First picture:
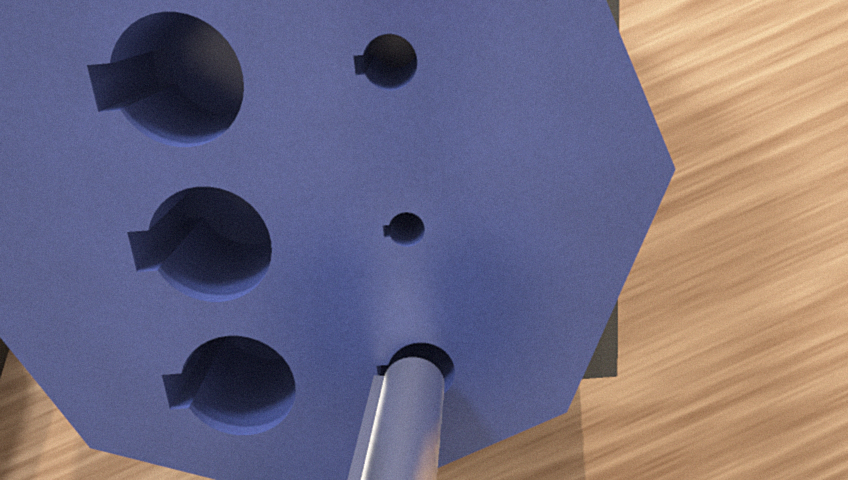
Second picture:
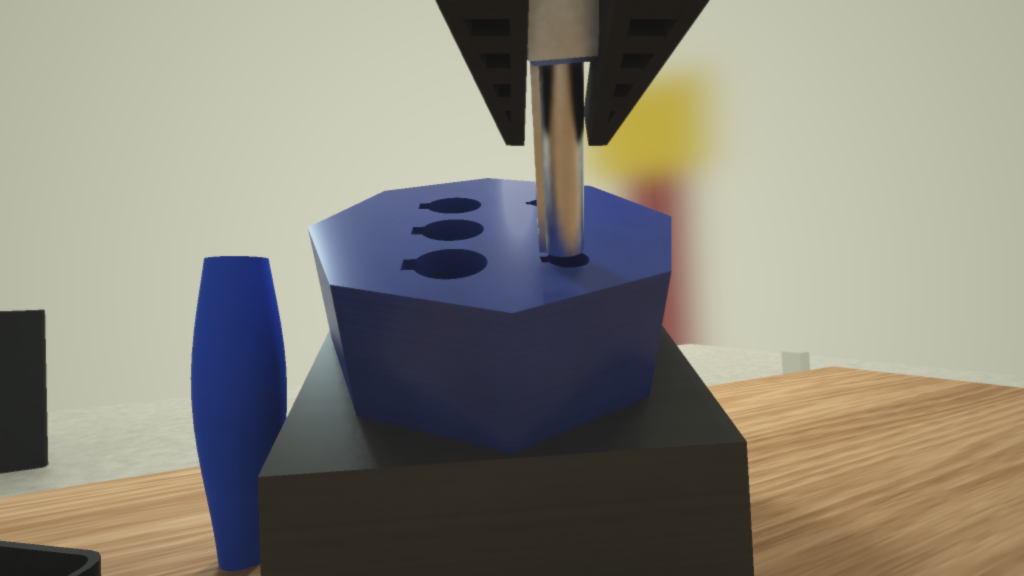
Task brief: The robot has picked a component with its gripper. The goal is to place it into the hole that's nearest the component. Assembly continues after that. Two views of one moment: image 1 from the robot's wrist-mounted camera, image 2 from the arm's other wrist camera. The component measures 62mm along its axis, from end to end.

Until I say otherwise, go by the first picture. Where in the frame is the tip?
x=414, y=384

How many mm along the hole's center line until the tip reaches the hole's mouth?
2.9 mm

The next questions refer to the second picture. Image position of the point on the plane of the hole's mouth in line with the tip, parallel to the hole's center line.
x=563, y=259

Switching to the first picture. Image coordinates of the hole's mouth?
x=421, y=372

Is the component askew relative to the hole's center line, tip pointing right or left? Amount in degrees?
4° right

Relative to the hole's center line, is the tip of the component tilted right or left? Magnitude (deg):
4° right

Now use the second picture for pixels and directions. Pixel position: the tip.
x=564, y=249

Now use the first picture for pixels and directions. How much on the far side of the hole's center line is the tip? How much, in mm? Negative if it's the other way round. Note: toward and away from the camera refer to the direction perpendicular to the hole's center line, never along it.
0.4

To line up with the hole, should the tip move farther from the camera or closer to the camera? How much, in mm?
0.4 mm closer

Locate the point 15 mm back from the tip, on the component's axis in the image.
x=405, y=441

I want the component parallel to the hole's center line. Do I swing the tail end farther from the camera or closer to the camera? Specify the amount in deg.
1° closer

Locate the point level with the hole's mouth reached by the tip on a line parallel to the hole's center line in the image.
x=414, y=374

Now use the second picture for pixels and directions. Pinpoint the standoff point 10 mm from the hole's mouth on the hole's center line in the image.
x=570, y=221

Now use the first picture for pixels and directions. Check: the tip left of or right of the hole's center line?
Left

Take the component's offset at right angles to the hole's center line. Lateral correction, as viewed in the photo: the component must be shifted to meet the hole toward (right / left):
Right

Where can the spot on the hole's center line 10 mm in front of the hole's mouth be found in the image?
x=420, y=406

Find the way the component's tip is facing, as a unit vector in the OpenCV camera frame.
[0.07, -0.36, 0.93]

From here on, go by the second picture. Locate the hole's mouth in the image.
x=568, y=258

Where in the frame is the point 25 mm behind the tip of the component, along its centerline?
x=562, y=149

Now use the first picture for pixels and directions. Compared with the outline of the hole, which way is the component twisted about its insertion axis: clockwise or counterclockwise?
It's twisted clockwise.

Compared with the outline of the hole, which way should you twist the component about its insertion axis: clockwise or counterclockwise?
Twist it counterclockwise.

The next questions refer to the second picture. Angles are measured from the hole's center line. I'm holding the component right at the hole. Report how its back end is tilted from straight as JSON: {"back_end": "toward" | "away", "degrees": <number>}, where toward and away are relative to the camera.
{"back_end": "toward", "degrees": 2}

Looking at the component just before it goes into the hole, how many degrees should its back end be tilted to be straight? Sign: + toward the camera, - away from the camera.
-2°
